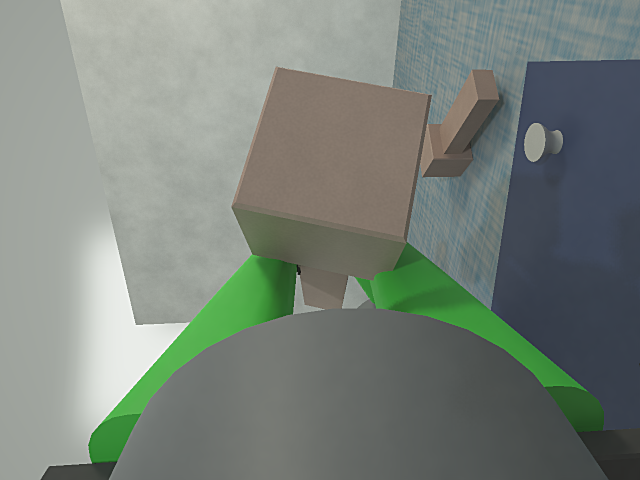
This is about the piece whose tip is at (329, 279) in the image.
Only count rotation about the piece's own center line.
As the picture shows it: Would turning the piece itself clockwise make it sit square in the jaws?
No
